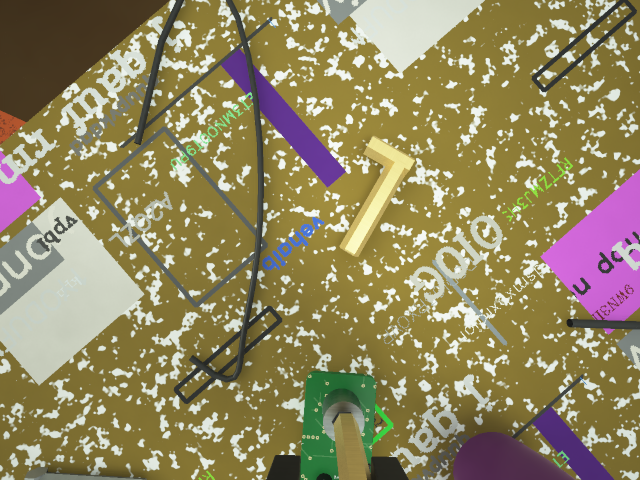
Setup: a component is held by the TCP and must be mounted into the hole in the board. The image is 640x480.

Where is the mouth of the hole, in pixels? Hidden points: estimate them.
x=343, y=422
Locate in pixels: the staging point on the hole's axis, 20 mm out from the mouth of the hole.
x=349, y=457
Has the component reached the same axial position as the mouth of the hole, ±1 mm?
no
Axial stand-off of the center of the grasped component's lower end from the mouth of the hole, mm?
5 mm
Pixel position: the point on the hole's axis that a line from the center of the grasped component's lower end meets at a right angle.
x=345, y=429
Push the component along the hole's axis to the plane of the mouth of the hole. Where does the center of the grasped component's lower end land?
x=344, y=416
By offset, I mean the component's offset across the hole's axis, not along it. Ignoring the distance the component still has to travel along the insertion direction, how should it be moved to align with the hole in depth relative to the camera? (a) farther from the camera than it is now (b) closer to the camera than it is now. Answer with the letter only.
a
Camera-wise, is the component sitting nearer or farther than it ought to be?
nearer
